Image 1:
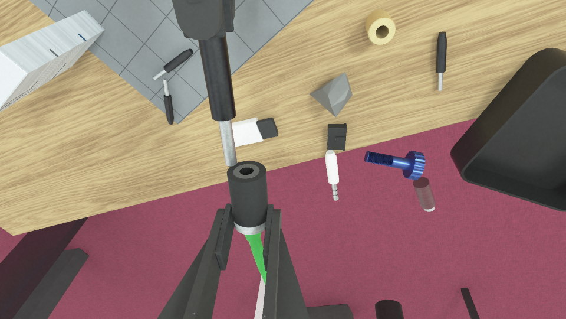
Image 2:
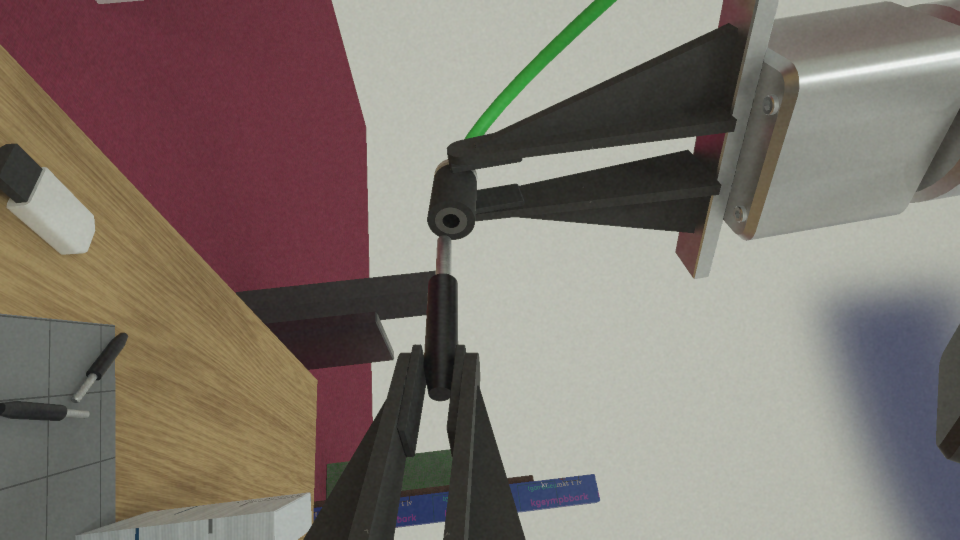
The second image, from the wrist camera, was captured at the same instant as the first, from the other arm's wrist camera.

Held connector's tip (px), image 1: [231, 164]
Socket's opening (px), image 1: [246, 171]
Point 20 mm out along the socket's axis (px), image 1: [240, 114]
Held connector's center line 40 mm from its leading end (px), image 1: [212, 39]
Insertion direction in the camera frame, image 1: [0.03, 0.85, 0.52]
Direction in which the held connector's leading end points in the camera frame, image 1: [0.04, 0.82, 0.57]
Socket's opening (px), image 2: [451, 220]
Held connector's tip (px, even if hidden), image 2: [444, 239]
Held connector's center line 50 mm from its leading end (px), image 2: [440, 391]
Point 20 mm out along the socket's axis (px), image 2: [445, 270]
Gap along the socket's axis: 1.1 mm
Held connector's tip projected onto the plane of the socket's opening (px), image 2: [444, 237]
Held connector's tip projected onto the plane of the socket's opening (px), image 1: [231, 166]
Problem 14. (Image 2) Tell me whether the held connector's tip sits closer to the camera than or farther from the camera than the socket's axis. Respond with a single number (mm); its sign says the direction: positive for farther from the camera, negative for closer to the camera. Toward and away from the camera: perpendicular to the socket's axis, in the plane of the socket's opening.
5.8
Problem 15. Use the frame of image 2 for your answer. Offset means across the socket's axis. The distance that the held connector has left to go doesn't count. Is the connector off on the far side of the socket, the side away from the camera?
Yes
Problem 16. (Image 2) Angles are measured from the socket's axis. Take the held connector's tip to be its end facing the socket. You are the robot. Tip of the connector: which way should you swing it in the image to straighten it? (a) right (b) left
a
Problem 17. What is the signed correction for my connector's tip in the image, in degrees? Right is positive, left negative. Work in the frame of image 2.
3°
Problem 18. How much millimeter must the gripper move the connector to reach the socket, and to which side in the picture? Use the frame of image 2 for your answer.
1.2 mm to the right
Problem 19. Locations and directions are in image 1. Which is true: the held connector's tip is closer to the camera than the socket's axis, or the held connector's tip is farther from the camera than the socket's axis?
Farther
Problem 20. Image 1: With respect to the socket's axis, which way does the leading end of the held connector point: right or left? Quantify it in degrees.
Right, 1°
